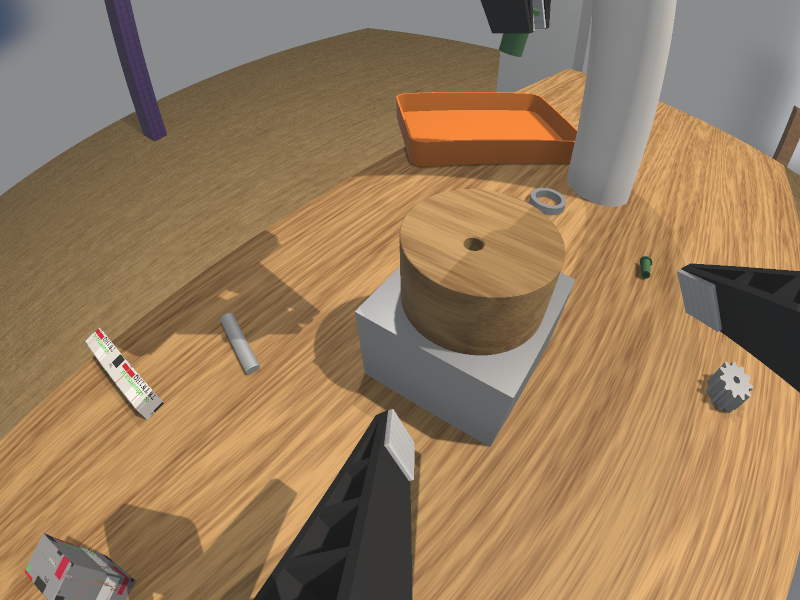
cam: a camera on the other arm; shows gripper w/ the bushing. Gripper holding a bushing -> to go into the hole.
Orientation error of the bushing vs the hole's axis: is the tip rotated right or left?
left
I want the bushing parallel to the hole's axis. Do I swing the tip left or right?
right
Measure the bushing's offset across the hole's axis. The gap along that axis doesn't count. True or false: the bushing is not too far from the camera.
False
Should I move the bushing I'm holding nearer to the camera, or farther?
I should move it nearer.
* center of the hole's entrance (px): (473, 243)
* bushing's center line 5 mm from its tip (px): (513, 40)
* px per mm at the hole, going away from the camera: 1.4
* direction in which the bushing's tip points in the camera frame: [-0.16, 0.63, 0.76]
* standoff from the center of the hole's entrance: 85.2 mm
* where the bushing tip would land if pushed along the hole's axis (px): (487, 227)
